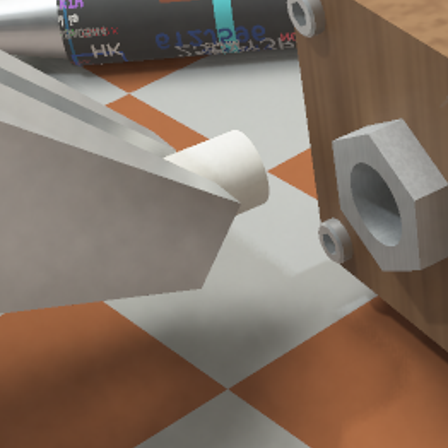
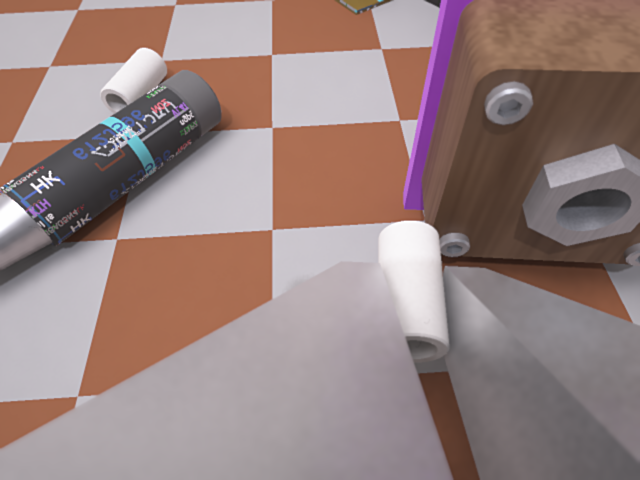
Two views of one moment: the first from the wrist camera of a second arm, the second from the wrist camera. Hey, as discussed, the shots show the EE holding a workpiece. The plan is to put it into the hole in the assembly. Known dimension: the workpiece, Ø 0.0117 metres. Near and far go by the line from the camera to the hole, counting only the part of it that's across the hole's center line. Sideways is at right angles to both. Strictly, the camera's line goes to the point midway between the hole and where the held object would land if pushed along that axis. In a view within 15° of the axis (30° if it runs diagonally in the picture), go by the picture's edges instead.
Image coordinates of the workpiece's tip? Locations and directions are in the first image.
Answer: [248, 167]
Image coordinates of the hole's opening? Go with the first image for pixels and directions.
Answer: [375, 204]
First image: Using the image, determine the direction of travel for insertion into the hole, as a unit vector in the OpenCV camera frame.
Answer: [0.80, -0.43, 0.43]
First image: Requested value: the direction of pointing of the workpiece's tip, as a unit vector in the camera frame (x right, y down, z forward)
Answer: [0.80, -0.41, 0.43]
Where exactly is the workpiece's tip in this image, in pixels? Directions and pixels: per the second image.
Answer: [408, 239]
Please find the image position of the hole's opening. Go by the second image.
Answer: [592, 210]
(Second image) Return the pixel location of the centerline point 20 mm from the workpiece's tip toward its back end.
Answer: [412, 333]
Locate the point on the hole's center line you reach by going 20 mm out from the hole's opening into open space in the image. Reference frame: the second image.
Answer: [629, 310]
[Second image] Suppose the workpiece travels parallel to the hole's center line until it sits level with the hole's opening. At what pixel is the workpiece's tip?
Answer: [408, 231]
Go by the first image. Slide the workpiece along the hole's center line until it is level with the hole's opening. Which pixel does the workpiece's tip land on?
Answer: [259, 162]
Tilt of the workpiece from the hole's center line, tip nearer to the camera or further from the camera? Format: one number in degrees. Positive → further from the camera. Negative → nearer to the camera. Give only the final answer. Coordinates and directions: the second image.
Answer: 1
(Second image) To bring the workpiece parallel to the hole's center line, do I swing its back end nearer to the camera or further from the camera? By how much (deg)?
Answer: further, 1°
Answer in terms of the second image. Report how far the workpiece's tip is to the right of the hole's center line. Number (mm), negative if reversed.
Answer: -33
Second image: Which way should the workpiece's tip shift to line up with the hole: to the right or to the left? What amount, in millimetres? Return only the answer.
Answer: right, 33 mm
